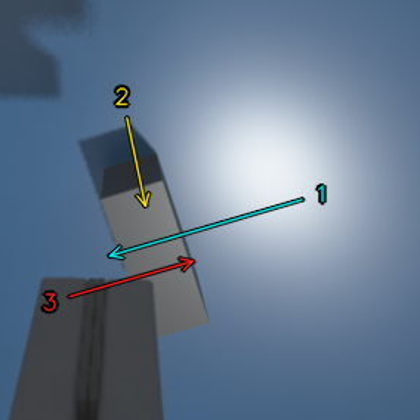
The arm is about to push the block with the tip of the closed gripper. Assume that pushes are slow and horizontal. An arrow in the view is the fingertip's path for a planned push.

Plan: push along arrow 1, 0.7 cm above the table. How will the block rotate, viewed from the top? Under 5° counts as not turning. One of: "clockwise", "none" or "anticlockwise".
clockwise
